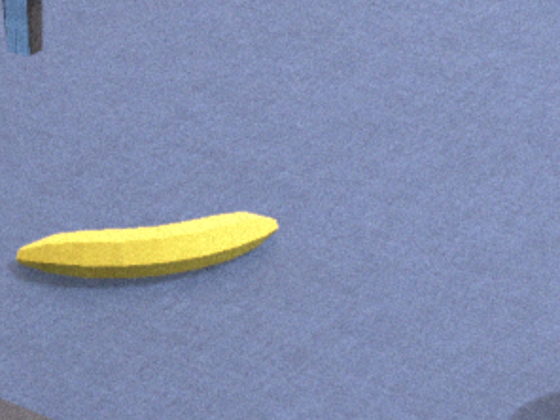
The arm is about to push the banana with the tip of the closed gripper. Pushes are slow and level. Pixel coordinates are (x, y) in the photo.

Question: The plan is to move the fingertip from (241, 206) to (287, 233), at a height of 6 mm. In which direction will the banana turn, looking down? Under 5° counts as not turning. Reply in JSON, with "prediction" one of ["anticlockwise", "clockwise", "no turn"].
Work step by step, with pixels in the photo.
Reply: In the photo, it goes mostly right.
The center of mass is at (155, 247). Projected to the push's height, it's at (156, 255).
The push's line passes above the center of mass.
Pushing right, above the center of mass, turns it clockwise.
Answer: {"prediction": "clockwise"}
